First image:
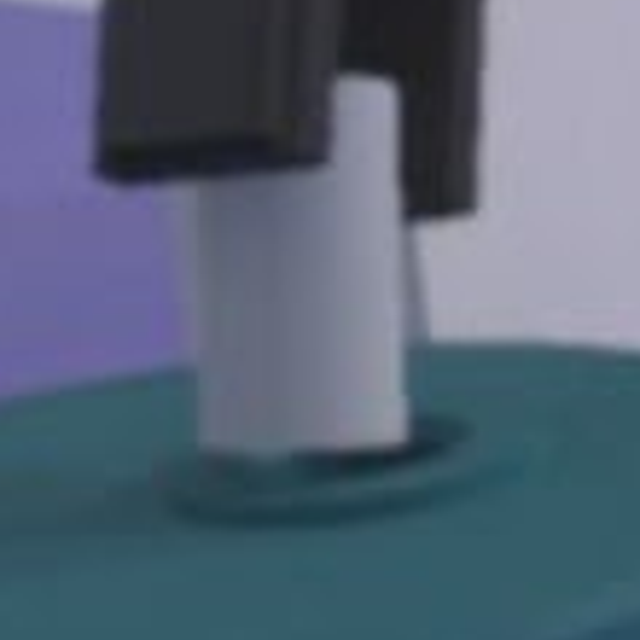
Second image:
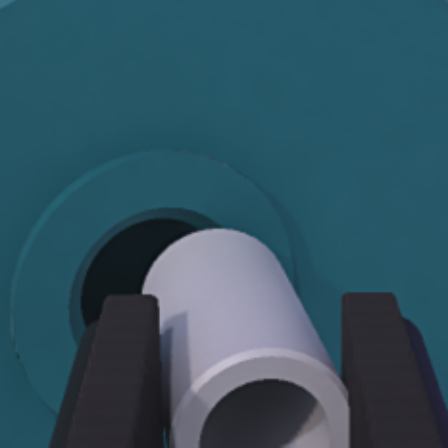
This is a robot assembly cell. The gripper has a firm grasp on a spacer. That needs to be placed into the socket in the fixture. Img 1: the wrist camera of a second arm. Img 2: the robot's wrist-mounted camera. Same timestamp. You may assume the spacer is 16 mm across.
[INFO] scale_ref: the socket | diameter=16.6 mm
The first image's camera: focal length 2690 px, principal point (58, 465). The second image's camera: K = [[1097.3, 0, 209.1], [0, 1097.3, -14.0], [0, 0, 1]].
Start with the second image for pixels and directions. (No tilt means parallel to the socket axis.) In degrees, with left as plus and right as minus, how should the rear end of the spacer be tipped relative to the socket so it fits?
-13°

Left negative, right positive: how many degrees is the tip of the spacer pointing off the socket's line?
13°

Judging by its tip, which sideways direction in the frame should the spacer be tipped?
Left

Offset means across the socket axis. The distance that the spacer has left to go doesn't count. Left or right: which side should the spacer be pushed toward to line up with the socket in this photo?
left

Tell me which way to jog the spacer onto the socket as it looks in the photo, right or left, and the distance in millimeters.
Left, 6 millimeters

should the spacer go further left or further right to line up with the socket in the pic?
further left
